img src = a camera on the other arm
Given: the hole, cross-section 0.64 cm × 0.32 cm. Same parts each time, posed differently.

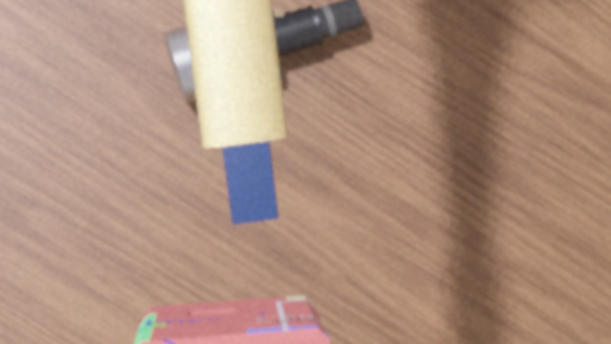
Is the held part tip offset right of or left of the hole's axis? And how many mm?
right, 6.3 mm

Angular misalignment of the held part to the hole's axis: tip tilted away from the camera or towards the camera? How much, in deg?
0°

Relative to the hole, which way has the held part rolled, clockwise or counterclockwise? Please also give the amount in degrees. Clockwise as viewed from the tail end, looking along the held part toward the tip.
counterclockwise, 1°
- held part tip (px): x=255, y=220
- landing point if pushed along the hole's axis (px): x=261, y=312
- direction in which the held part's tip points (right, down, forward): [0.12, 0.98, 0.17]

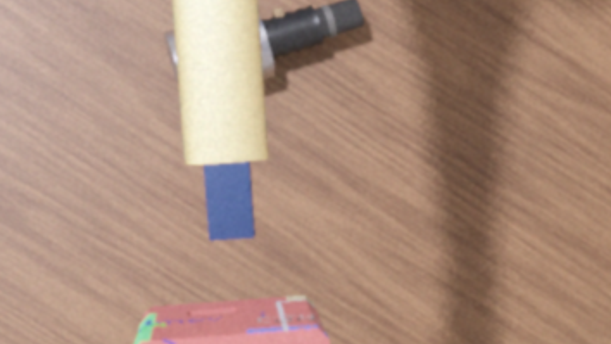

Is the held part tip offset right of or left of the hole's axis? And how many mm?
right, 3.2 mm

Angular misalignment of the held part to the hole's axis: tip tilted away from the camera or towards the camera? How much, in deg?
0°

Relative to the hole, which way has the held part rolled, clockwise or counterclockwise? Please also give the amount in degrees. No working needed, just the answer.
clockwise, 3°
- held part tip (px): x=232, y=238
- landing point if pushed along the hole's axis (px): x=237, y=309
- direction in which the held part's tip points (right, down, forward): [0.06, 0.99, 0.16]

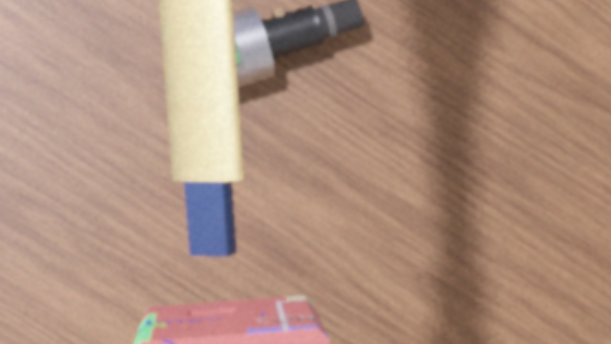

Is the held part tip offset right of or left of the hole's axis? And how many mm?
right, 0.7 mm

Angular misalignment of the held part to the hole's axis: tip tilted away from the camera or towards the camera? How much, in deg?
away, 2°

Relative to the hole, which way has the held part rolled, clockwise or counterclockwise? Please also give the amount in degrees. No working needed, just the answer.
clockwise, 31°
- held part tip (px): x=213, y=254
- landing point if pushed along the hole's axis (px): x=217, y=306
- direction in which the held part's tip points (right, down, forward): [0.05, 0.98, 0.19]

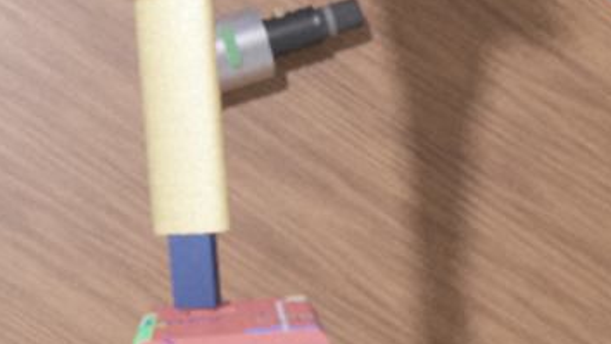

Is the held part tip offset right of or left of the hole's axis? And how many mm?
left, 1.8 mm

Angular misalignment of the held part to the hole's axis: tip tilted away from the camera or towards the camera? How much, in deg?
towards, 2°

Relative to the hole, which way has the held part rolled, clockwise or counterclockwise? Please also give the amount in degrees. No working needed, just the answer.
clockwise, 21°
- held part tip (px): x=198, y=306
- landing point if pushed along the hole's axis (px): x=198, y=309
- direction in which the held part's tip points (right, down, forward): [0.07, 0.99, 0.12]

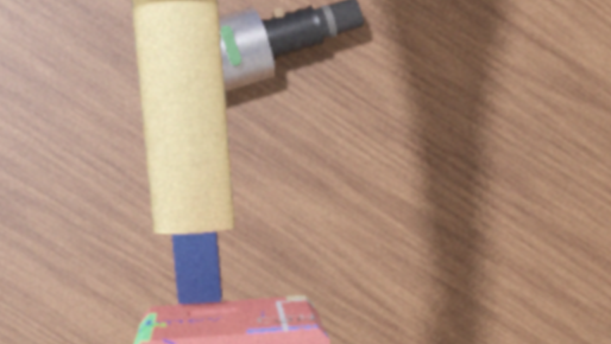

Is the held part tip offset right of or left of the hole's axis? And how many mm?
left, 1.4 mm

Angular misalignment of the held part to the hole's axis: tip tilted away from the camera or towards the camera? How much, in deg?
away, 9°

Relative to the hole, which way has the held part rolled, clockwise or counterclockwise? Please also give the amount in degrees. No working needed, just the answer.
clockwise, 4°
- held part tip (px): x=200, y=300
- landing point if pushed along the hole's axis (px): x=200, y=304
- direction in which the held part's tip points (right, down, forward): [0.05, 0.95, 0.31]

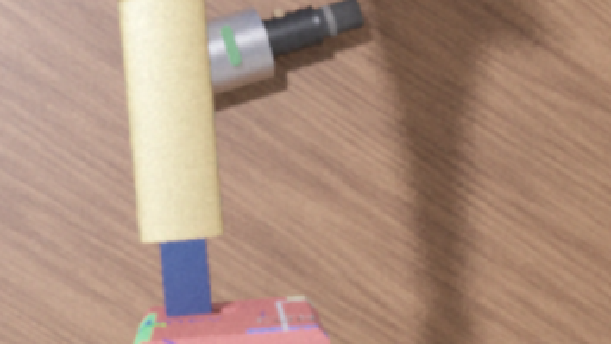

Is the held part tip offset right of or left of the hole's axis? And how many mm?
left, 3.0 mm

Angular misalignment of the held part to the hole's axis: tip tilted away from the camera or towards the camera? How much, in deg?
away, 1°

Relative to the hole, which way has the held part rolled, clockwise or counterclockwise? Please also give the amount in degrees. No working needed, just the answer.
counterclockwise, 6°
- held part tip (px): x=188, y=313
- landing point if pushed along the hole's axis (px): x=188, y=315
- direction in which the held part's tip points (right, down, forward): [0.07, 0.98, 0.17]

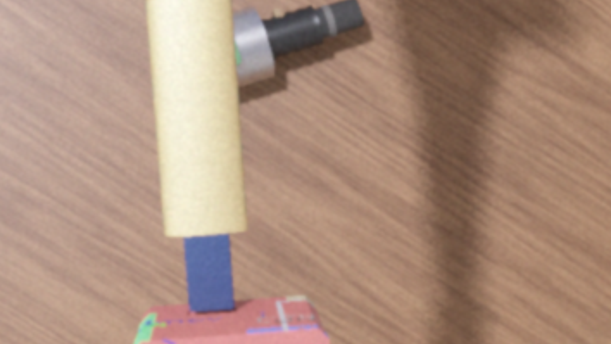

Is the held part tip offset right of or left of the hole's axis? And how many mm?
0.0 mm

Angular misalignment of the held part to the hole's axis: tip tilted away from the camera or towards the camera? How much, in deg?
0°

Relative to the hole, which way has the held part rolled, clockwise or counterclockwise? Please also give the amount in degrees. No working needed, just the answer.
0°
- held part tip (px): x=212, y=308
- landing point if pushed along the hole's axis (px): x=212, y=311
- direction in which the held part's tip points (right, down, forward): [0.06, 0.99, 0.16]

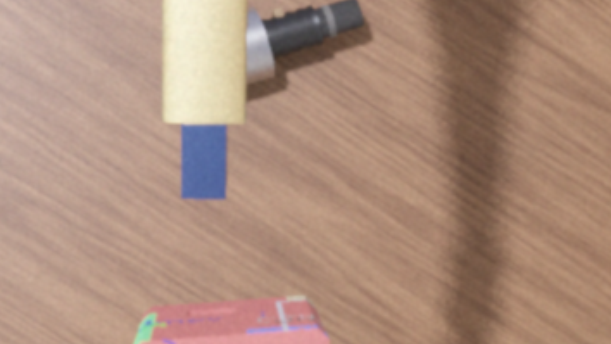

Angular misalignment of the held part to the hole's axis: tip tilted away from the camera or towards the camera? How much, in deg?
away, 5°

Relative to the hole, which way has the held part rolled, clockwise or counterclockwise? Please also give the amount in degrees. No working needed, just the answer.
0°
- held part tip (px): x=203, y=197
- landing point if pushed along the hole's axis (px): x=211, y=306
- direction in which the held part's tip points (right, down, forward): [-0.03, 0.97, 0.23]
